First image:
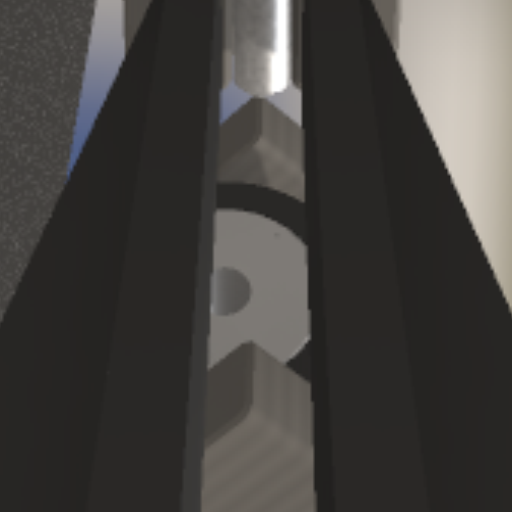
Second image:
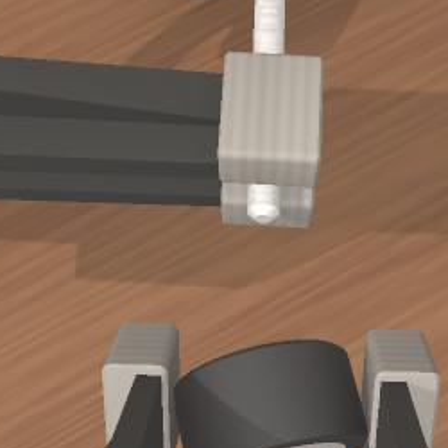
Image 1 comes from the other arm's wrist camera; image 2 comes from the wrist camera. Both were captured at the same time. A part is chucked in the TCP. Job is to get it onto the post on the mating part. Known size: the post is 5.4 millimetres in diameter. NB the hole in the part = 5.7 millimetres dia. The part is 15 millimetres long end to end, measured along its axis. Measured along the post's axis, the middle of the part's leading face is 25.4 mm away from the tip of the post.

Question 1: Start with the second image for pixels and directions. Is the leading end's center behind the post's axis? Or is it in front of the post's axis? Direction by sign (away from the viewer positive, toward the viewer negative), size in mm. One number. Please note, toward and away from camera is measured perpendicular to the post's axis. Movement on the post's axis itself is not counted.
+3.7
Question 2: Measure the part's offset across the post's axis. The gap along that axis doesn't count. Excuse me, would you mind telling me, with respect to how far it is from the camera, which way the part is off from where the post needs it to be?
Too far from the camera
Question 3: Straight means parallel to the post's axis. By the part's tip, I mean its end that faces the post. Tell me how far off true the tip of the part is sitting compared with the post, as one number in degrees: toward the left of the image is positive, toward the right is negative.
15°
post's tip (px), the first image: (261, 88)
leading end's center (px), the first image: (223, 291)
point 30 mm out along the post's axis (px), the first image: (259, 326)
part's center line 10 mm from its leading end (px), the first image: (225, 343)
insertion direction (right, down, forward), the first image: [0.02, -0.89, -0.46]
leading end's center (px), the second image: (259, 372)
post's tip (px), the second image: (263, 219)
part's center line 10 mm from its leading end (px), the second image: (273, 432)
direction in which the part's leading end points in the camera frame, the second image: [-0.23, -0.93, 0.30]
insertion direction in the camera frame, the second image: [0.02, -0.95, 0.31]
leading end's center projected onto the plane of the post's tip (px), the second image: (263, 229)
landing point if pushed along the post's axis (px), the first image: (222, 87)
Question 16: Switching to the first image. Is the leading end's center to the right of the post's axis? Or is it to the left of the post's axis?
left
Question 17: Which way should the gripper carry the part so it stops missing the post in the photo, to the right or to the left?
It should carry it to the right.
